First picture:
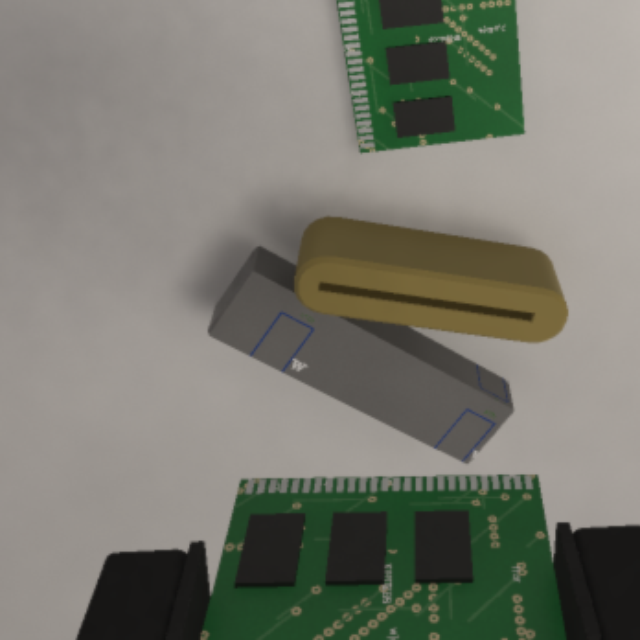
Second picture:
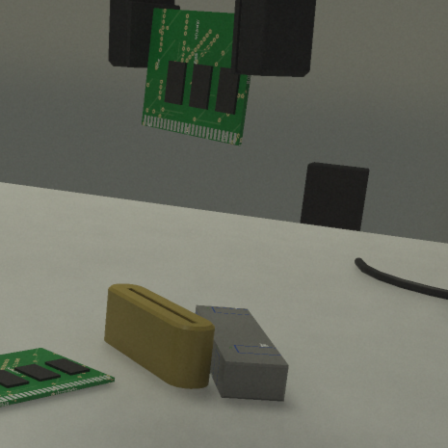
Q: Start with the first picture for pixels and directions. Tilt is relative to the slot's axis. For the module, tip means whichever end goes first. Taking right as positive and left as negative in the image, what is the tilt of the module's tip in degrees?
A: 2°

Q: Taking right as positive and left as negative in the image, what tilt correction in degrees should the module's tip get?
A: -2°

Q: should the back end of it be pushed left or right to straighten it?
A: right

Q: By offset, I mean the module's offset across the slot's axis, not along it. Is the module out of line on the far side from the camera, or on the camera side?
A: On the camera side, 3.2 mm.

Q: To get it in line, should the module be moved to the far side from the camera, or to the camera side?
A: To the far side from the camera, 3.2 mm.

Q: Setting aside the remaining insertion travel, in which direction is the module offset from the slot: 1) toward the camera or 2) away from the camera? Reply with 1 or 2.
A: 1

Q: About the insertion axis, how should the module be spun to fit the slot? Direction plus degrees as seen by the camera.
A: CW 11°

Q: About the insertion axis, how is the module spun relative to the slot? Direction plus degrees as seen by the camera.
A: CCW 11°

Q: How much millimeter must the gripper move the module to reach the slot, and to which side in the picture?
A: 9.7 mm to the right

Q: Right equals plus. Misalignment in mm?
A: -9.7 mm
